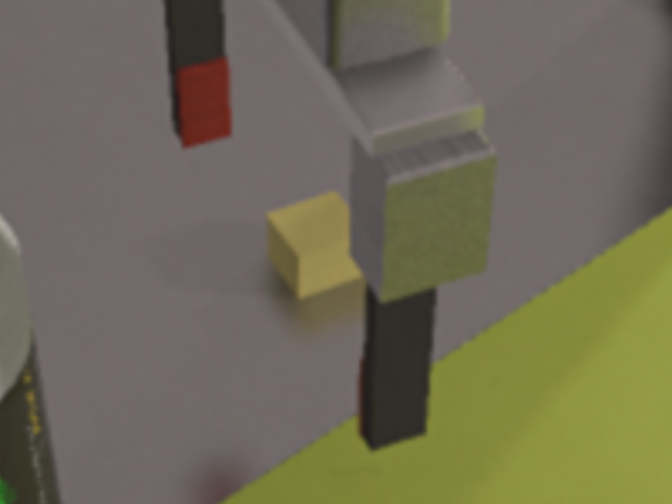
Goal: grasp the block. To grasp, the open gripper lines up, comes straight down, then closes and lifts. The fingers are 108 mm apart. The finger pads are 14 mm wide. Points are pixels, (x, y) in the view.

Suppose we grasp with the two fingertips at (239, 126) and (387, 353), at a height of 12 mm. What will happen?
It's held firmly, and lifts cleanly.
